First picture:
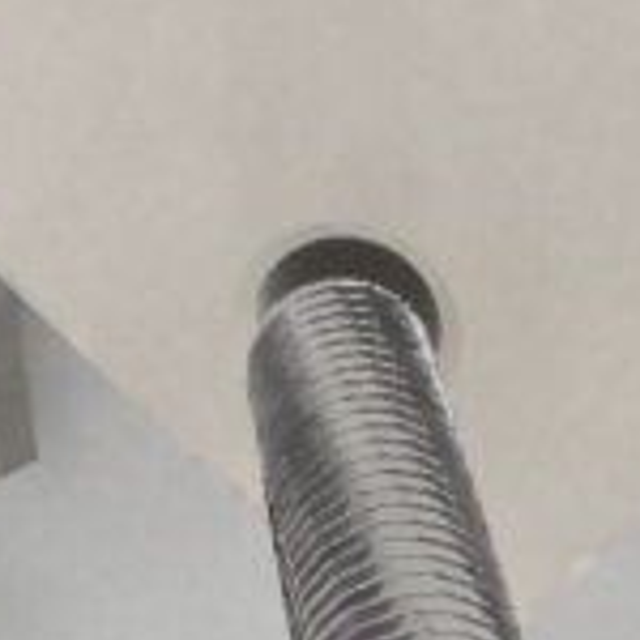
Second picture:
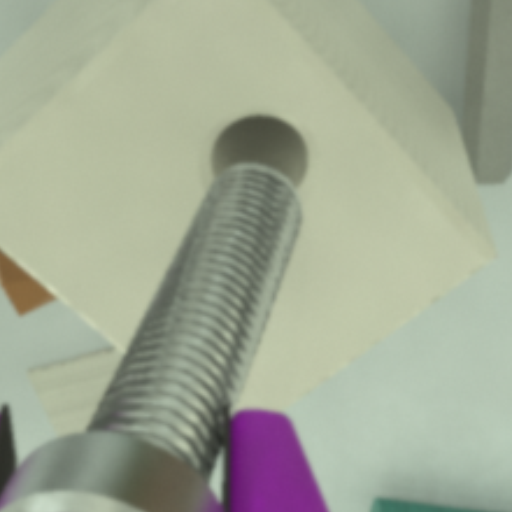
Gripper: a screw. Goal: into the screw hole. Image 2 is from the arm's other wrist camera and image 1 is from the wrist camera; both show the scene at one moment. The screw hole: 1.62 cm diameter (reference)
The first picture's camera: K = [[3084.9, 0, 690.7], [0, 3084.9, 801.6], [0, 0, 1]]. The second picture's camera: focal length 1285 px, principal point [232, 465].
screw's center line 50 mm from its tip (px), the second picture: [183, 373]
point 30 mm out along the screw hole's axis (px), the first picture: [303, 465]
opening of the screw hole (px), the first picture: [344, 335]
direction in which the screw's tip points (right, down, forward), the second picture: [0.20, -0.58, 0.79]
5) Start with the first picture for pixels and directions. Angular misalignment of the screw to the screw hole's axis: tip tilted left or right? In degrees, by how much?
left, 11.7°
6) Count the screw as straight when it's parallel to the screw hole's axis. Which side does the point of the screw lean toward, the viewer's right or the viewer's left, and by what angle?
The viewer's left, 11.7°
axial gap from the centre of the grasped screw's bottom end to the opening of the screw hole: 11.4 mm
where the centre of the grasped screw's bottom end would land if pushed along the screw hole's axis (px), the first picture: [354, 319]
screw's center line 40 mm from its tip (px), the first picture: [391, 583]
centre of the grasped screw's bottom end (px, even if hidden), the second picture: [255, 207]
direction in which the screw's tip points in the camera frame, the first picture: [-0.19, -0.51, 0.84]
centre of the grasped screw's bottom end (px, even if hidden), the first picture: [339, 365]
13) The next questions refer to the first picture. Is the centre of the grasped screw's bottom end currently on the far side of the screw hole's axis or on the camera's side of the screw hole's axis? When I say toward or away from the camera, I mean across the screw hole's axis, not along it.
camera's side
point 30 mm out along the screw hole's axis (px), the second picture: [263, 260]
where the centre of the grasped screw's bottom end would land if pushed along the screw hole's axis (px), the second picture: [254, 174]
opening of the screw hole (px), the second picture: [259, 166]
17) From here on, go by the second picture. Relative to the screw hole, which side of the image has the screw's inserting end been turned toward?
Right
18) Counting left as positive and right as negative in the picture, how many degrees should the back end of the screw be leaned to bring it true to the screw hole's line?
-11.1°
